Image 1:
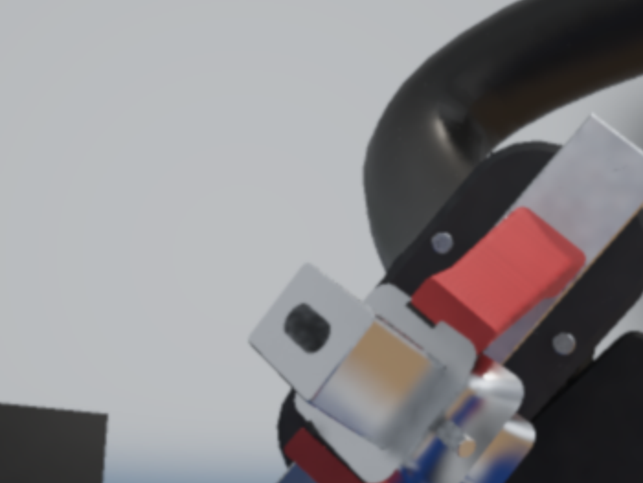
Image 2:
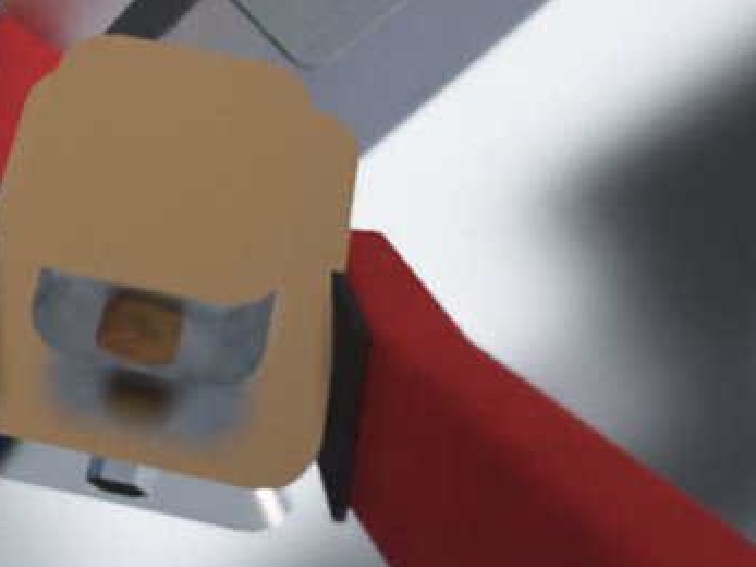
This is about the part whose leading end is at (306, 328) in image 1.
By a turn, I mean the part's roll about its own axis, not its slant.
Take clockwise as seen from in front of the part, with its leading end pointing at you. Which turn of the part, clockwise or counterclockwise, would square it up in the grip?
Clockwise
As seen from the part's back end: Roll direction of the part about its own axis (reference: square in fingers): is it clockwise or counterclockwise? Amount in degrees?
Clockwise, 8.5°
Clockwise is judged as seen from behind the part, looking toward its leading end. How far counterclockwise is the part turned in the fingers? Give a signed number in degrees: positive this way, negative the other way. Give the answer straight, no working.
-8.5
